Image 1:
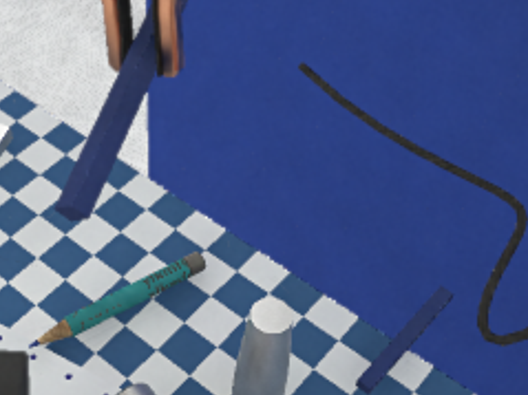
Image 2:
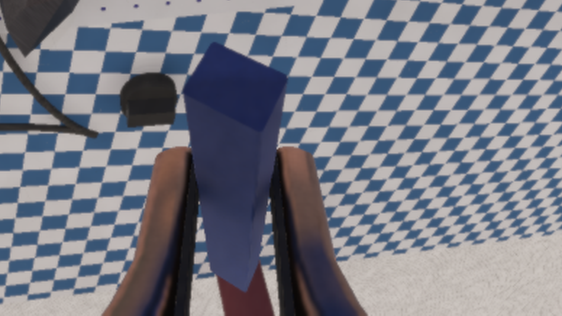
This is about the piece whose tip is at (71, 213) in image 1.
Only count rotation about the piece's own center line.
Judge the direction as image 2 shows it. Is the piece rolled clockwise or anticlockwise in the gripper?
clockwise
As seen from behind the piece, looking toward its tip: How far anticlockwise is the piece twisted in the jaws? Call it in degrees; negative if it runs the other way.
-27
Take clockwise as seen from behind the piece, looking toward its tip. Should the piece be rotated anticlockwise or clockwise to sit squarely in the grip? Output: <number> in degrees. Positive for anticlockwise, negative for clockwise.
27
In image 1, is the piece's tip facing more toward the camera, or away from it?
toward
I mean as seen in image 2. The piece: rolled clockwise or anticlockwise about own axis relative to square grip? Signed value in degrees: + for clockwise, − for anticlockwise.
27
